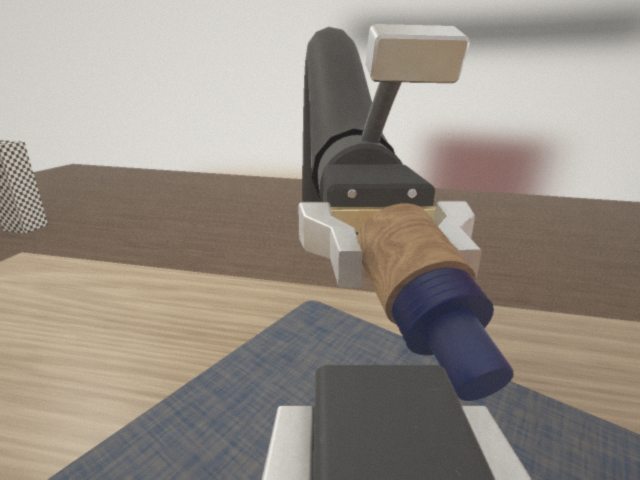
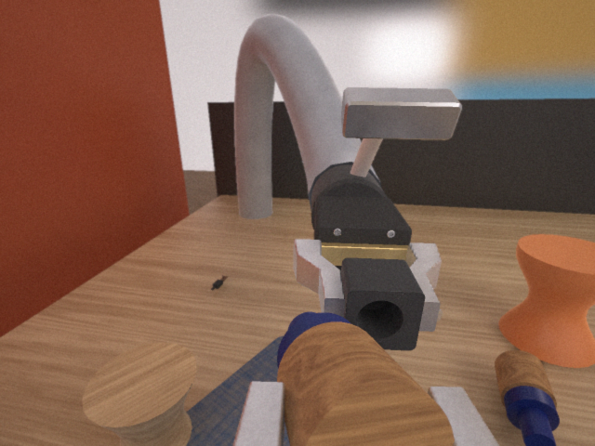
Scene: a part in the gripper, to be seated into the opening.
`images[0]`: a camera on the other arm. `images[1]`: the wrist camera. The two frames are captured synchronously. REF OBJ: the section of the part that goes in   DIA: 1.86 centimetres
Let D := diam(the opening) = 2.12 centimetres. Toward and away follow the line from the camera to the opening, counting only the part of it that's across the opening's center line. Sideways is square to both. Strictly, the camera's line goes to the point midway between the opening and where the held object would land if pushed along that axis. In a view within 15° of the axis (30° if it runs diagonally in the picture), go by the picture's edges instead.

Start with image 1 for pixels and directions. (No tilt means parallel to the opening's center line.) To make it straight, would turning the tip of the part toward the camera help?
Yes
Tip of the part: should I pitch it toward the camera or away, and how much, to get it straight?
Toward, 21°
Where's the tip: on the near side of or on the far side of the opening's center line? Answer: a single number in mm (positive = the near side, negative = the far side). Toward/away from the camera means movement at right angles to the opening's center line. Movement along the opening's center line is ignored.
-13.3
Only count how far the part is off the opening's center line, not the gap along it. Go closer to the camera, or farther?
Closer.
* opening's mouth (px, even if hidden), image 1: (382, 409)
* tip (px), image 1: (486, 385)
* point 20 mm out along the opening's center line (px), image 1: (372, 360)
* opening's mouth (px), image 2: (379, 320)
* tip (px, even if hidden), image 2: (307, 331)
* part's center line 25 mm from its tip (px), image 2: (322, 359)
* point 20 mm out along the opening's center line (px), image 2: (389, 352)
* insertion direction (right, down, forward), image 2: [0.05, -0.37, 0.93]
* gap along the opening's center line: 9.5 mm
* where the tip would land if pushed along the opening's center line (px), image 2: (308, 318)
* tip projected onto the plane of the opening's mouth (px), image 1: (501, 411)
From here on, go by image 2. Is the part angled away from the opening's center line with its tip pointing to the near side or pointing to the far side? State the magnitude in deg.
far side, 15°
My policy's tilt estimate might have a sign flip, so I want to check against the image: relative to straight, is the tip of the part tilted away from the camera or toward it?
The tip is tilted away from the camera.
